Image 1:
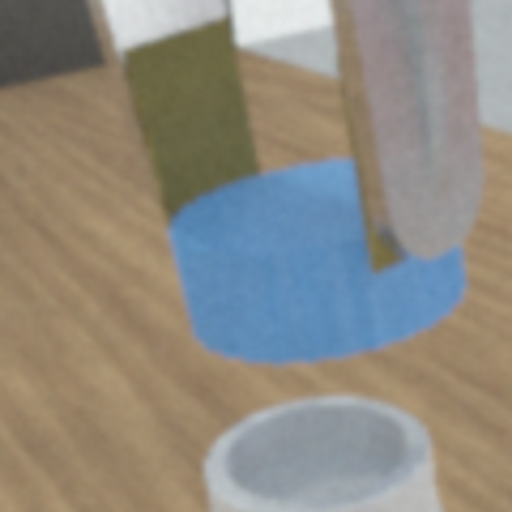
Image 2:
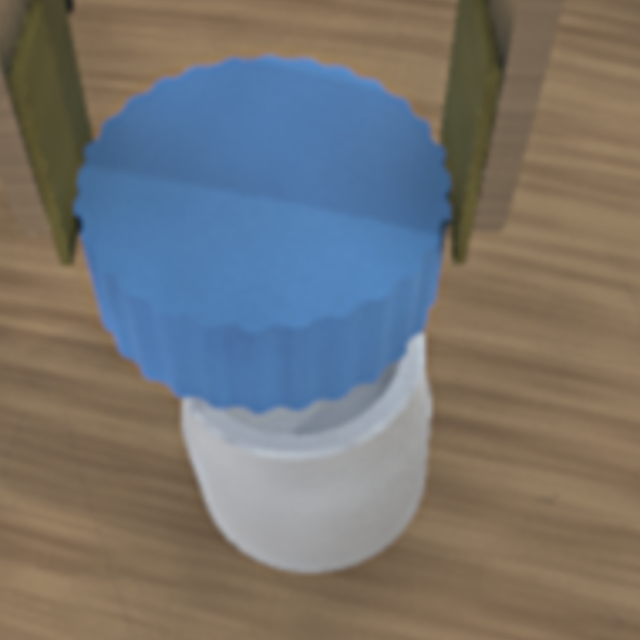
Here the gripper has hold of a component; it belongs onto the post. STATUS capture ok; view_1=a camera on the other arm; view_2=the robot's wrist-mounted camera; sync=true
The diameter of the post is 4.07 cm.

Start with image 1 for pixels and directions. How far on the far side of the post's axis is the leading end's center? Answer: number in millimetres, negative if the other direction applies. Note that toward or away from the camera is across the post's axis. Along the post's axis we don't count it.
2
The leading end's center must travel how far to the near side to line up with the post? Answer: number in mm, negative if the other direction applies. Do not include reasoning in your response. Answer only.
2
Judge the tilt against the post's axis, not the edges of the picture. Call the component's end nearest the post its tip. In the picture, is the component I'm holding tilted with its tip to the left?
No
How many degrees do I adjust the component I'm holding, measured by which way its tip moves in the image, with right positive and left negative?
-3.1°
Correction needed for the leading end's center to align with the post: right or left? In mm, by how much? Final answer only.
Left, 6 mm
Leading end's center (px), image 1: [329, 302]
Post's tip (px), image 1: [316, 449]
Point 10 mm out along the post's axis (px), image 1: [309, 401]
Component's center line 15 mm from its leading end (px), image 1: [313, 217]
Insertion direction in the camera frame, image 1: [0.09, 0.85, 0.51]
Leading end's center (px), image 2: [266, 266]
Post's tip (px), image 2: [297, 343]
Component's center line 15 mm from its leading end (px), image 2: [262, 191]
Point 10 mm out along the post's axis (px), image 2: [293, 307]
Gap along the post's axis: 27 mm
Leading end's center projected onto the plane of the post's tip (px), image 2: [282, 372]
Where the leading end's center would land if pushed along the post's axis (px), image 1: [346, 441]
